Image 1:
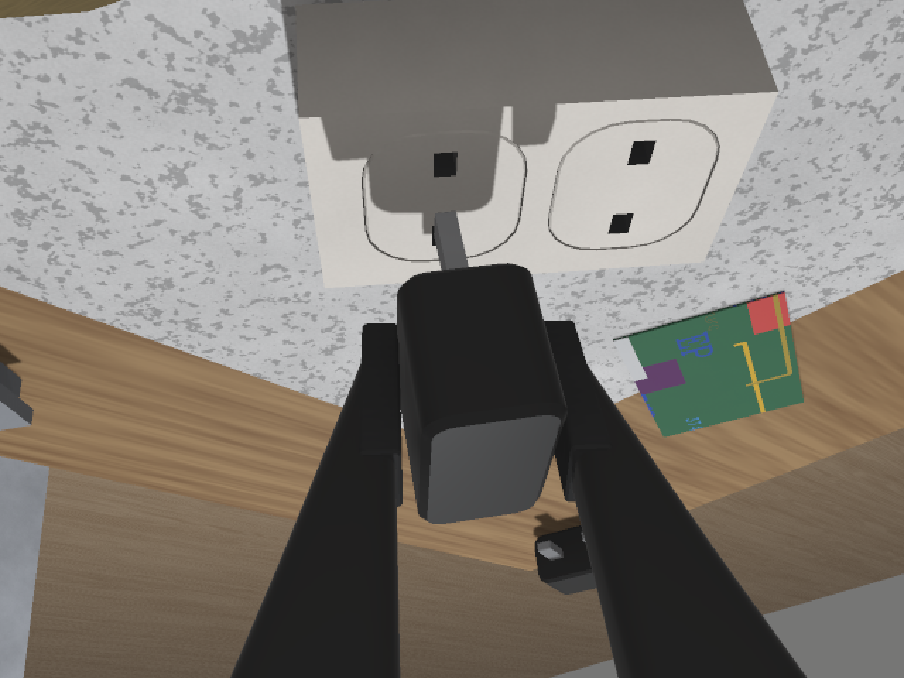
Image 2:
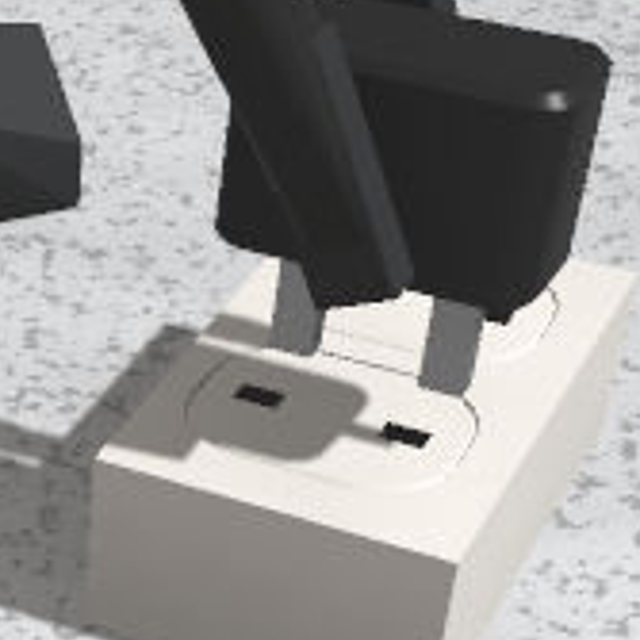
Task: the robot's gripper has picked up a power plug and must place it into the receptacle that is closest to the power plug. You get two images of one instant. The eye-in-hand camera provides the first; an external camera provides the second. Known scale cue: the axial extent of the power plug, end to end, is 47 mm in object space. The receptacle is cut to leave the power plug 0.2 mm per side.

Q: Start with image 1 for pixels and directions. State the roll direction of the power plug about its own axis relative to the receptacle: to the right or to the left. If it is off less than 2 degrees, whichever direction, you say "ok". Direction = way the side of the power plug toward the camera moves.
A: ok
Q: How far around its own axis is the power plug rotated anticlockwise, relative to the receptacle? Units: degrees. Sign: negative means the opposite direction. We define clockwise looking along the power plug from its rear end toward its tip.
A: -1
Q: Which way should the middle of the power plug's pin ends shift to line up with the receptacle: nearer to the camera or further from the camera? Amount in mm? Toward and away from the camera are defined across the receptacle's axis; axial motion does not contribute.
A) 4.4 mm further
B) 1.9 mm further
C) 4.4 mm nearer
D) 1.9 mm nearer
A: C
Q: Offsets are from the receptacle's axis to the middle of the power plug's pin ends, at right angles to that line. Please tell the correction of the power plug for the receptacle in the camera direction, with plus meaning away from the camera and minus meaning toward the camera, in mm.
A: -4.4 mm
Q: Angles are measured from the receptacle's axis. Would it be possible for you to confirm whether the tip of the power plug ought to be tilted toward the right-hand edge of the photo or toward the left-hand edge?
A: It ought to be tilted toward the right-hand edge.
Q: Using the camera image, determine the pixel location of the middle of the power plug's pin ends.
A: (442, 255)
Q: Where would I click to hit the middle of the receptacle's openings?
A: (444, 201)
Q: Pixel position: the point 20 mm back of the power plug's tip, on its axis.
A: (460, 341)
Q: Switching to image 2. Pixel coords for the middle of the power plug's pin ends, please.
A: (367, 368)
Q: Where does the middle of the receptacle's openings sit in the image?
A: (330, 415)
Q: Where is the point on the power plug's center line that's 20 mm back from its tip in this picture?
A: (390, 236)
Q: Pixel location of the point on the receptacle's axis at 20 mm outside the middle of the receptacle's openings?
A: (348, 293)
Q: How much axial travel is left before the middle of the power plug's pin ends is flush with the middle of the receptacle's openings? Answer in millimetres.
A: 9.9 mm
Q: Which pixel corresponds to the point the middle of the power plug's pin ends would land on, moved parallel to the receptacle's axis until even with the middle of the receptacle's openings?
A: (358, 427)
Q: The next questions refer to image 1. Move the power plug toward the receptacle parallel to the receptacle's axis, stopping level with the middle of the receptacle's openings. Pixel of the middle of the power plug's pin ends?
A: (437, 216)
